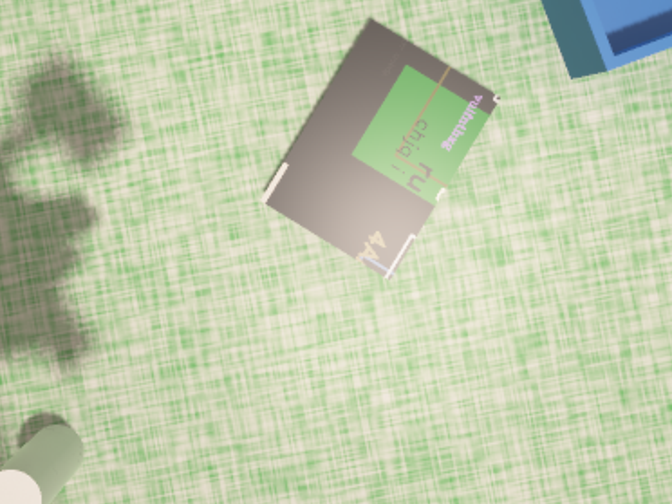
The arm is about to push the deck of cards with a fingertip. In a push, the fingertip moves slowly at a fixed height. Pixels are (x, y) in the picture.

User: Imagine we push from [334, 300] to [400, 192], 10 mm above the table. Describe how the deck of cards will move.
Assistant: It slides, and turns counterclockwise by about 15° (seen from above).
